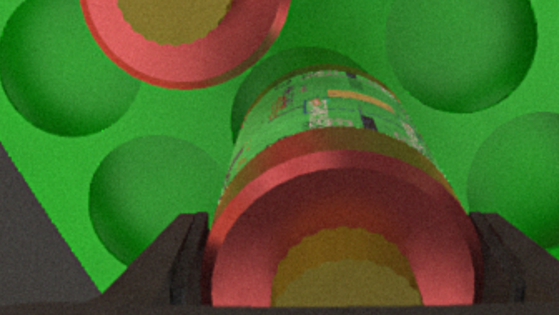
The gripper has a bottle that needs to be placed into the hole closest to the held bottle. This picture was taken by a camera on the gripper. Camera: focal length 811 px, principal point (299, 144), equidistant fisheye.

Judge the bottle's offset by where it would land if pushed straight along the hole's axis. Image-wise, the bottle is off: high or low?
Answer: High
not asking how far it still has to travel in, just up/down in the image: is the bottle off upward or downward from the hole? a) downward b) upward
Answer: b
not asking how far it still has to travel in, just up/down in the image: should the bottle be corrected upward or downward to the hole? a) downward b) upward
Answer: a
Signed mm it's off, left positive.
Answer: -4 mm
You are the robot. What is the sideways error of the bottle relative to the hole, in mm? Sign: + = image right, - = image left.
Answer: +4 mm
